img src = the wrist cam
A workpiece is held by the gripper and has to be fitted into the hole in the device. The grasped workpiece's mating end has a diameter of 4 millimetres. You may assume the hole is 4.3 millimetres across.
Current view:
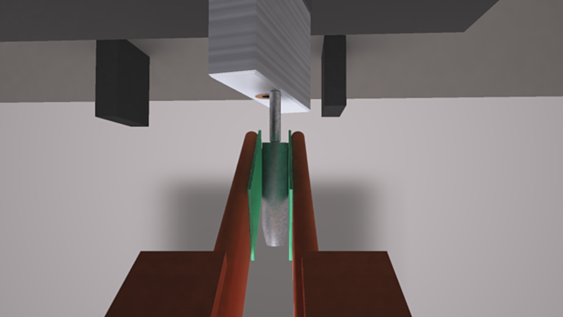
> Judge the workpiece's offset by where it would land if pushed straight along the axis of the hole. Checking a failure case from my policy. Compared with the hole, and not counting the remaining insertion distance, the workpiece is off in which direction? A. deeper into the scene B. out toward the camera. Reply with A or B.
B
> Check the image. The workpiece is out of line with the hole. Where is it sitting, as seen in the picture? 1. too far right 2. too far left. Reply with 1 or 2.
1
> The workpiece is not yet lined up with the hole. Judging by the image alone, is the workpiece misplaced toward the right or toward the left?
Toward the right
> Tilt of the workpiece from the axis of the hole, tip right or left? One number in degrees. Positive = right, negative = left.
0
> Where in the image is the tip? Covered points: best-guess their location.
(275, 90)
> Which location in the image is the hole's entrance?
(267, 96)
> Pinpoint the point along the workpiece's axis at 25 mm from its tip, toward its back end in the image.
(275, 162)
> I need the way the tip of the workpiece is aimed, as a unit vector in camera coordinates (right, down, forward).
[0.00, -1.00, -0.04]
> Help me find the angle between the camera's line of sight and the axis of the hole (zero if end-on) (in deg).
78
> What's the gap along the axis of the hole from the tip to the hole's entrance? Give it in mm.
0.2 mm
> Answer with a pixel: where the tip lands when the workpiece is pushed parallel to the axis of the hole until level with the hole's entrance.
(275, 89)
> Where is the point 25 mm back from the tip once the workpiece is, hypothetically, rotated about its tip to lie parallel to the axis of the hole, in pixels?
(275, 162)
